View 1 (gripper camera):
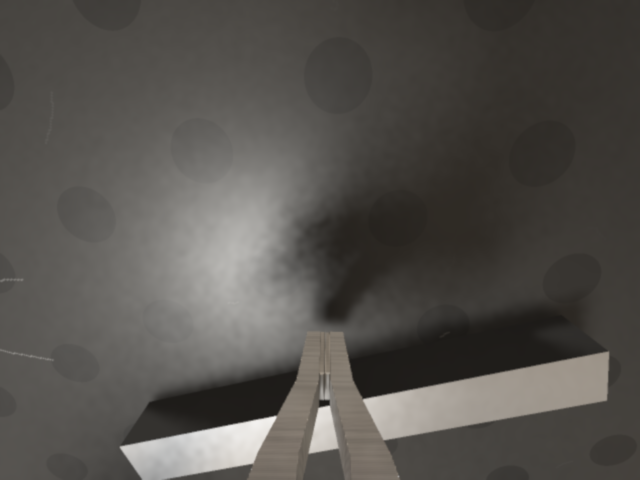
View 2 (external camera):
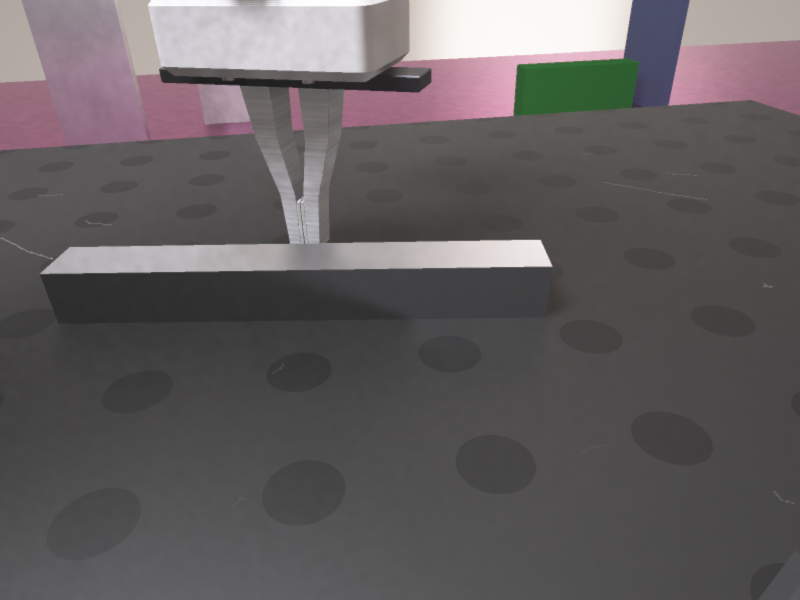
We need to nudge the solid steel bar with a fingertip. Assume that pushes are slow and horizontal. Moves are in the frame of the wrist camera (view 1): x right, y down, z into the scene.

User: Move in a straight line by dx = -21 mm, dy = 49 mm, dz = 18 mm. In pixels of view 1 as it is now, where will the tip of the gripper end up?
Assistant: [281, 432]

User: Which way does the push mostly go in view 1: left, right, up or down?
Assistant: down

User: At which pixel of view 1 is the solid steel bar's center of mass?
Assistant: [347, 401]

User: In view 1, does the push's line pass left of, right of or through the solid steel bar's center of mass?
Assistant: Left of it

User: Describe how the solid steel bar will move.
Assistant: It slides, and turns counterclockwise by about 15° (seen from above).
